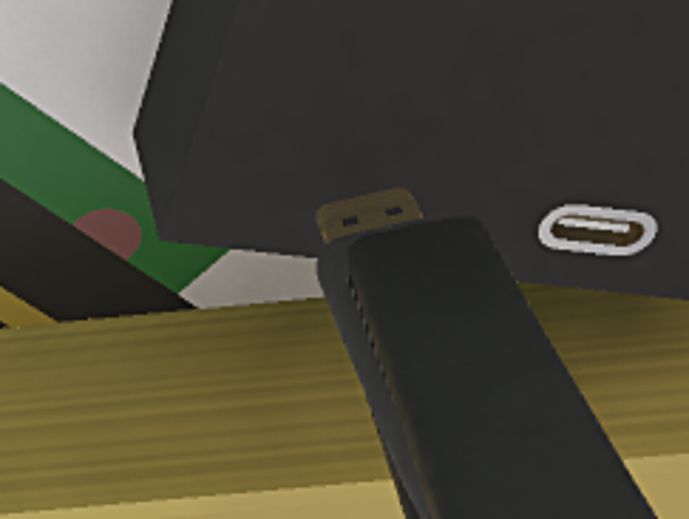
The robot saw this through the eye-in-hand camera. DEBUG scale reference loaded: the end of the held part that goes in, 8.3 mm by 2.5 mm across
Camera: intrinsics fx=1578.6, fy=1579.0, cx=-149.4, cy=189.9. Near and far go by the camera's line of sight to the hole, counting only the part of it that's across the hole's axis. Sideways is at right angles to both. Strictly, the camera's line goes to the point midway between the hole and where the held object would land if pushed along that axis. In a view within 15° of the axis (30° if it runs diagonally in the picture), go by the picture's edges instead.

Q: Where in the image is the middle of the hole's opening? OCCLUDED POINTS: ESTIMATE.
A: x=597, y=230
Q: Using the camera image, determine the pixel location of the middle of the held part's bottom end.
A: x=362, y=205
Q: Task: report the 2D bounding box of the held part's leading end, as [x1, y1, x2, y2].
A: [314, 186, 410, 224]
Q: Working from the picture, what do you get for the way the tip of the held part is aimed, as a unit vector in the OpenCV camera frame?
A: [-0.01, -0.56, 0.83]
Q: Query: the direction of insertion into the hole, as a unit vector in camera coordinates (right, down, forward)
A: [0.00, -0.60, 0.80]
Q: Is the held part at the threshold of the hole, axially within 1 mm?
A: no
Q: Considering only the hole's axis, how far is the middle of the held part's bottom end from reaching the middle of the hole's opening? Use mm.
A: 3 mm
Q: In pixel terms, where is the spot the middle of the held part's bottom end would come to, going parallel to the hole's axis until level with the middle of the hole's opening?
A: x=352, y=183
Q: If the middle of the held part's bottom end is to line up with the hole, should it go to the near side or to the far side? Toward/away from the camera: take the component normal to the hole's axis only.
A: far side
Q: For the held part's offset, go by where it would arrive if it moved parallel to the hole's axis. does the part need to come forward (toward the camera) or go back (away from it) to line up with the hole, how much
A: back, 17 mm
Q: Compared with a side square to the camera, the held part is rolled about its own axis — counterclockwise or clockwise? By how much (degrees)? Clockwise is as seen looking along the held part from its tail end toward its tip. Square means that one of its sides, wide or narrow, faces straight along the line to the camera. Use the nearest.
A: clockwise, 14°
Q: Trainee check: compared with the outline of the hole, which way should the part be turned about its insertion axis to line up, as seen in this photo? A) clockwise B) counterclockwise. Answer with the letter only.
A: A
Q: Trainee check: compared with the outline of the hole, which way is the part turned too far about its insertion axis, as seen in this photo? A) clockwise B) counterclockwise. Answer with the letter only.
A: B
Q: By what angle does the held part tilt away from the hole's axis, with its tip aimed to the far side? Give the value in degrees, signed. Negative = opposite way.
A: +2
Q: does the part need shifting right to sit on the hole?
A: yes
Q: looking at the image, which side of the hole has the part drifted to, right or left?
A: left
